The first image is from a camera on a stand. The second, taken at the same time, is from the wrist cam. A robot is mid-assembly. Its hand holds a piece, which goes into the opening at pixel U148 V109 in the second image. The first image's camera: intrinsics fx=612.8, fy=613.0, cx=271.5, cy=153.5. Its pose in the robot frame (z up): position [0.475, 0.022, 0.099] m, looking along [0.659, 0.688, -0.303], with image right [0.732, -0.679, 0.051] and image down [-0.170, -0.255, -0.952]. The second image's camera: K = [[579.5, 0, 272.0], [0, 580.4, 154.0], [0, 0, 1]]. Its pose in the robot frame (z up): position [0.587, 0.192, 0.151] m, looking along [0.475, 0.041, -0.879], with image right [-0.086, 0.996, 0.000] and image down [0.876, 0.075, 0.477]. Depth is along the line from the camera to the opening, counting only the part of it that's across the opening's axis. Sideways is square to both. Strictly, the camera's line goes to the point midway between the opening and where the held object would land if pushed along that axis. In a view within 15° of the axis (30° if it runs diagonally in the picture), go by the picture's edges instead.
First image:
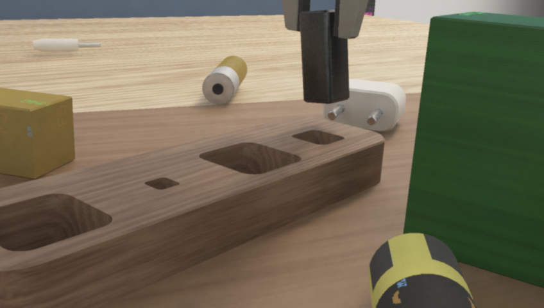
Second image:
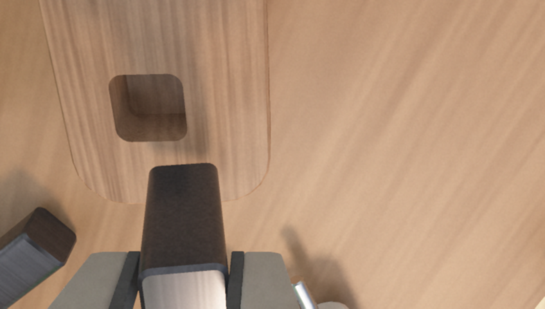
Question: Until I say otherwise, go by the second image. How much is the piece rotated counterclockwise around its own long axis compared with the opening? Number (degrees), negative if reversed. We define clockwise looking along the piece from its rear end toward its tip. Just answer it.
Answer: -1

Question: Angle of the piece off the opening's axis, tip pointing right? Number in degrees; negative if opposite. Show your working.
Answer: Tip at [185, 191]
30 mm back along its center line: [185, 284]
If it were straight, that would be at [161, 287]
The difference has a component of 21.5 px right
At about 5.96 px/mm, that's 21.5 / 5.96 = 3.6 mm
Its rear end leans asin(3.6 / 30) = 7° that way, so its tip points left
So: -7

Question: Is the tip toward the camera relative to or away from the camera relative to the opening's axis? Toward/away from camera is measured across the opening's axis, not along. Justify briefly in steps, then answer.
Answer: The second image: tip at [185, 191], opening at [148, 109]
The first image: tip at [326, 100], opening at [318, 137]
Let g be the gap along the axis, d the offset away from the second image's camera, and s the offset to the right in the second image
s ≈ 13.0 mm
In the second image it looks 12.9 mm out along the axis: 0.45 g + 0.89 d - 0.1 s = 12.9
In the first image it looks 14.6 mm out along the axis: 0.96 g + 0.14 d + 0.23 s = 14.6
Solving: g = 10.5 mm, d = 10.6 mm
So: away

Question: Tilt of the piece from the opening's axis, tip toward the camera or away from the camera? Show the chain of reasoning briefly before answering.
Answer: Tip at [185, 191]
30 mm back along its center line: [185, 284]
If it were straight, that would be at [161, 287]
The difference has a component of 8.6 px toward the camera
At about 4.61 px/mm, that's 8.6 / 4.61 = 1.9 mm
Its rear end leans asin(1.9 / 30) = 4° that way, so its tip points away from the camera
So: away

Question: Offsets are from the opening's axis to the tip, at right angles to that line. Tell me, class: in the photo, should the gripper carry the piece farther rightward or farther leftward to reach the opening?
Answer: It should carry it farther leftward.

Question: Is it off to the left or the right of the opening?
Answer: right

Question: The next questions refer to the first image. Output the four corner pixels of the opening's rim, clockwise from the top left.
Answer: [288, 136], [314, 129], [347, 137], [322, 145]

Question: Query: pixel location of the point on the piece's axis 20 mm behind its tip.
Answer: [324, 49]

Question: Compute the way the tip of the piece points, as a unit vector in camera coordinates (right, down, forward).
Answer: [0.06, 0.97, 0.23]

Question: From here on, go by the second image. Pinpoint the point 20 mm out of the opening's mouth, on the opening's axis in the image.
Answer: [128, 152]

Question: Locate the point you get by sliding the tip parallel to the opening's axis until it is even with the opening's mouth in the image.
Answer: [191, 167]

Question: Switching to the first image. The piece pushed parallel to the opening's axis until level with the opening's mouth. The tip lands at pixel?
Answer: [324, 126]

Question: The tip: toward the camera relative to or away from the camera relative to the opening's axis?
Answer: away

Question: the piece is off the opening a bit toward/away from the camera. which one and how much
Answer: away, 16.7 mm
